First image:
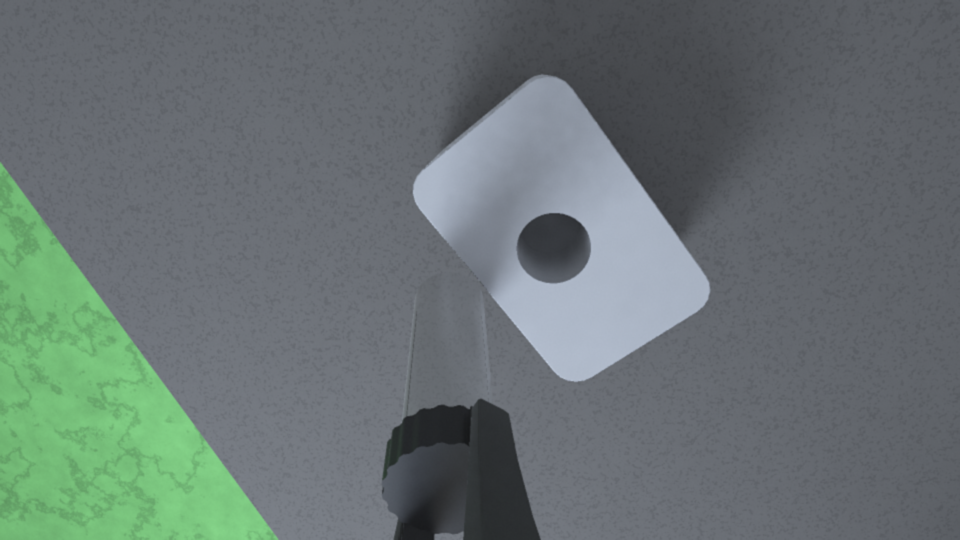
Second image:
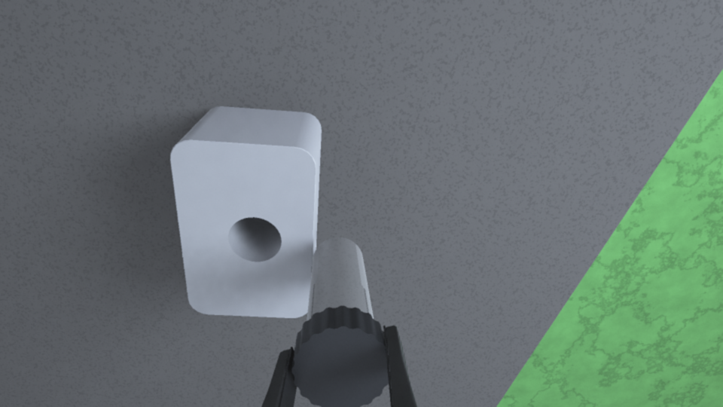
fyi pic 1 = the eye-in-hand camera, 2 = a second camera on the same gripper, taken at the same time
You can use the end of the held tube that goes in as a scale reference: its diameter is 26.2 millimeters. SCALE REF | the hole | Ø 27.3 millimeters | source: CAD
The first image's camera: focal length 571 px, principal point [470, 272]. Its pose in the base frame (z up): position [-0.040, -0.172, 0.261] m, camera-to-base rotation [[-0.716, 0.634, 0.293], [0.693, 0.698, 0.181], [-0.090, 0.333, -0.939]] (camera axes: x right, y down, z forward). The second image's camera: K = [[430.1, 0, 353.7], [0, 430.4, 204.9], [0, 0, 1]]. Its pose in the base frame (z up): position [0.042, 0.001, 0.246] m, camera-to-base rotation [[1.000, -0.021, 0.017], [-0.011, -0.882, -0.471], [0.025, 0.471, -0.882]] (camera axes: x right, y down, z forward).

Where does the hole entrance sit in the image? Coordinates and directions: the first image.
[553, 248]

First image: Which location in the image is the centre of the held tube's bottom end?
[449, 300]

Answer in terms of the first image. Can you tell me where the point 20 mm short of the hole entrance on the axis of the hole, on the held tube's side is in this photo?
[556, 266]

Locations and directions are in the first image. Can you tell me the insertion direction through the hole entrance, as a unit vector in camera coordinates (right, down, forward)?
[0.09, -0.33, 0.94]

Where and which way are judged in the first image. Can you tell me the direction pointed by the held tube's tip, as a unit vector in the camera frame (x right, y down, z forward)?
[-0.03, -0.48, 0.87]

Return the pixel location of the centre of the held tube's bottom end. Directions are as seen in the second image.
[338, 259]

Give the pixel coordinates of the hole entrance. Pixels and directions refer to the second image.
[255, 240]

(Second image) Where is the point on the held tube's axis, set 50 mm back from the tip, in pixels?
[339, 308]

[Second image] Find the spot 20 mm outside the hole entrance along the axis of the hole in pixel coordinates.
[247, 263]

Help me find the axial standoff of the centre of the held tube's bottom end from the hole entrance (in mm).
2.5 mm

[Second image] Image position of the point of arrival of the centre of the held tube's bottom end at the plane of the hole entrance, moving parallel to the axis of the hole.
[338, 257]

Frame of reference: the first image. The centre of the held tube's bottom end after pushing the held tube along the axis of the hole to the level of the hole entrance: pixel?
[450, 298]

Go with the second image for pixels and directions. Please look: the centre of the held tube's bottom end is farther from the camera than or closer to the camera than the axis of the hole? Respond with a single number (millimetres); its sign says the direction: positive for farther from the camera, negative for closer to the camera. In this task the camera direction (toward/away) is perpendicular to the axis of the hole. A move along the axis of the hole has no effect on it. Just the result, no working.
2.8

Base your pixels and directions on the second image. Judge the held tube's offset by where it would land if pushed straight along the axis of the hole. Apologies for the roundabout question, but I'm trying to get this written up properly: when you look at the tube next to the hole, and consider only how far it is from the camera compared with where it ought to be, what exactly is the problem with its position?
It's too far from the camera

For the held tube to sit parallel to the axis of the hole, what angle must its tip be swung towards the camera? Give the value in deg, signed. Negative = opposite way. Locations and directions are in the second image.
12

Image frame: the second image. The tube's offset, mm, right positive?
44.0 mm

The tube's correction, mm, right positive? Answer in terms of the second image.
-44.0 mm
